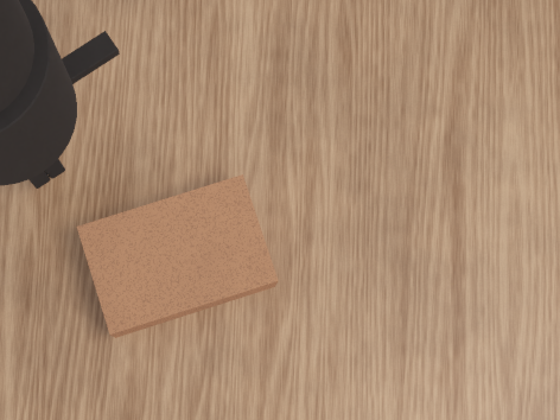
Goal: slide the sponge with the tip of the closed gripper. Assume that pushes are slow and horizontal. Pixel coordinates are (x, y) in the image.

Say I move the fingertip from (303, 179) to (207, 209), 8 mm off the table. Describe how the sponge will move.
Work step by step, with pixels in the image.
In the image, it goes mostly left.
The center of mass is at (178, 257).
The push's line passes above the center of mass.
Pushing left, above the center of mass, turns it counterclockwise.
Answer: It slides, and turns counterclockwise by about 20° (seen from above).
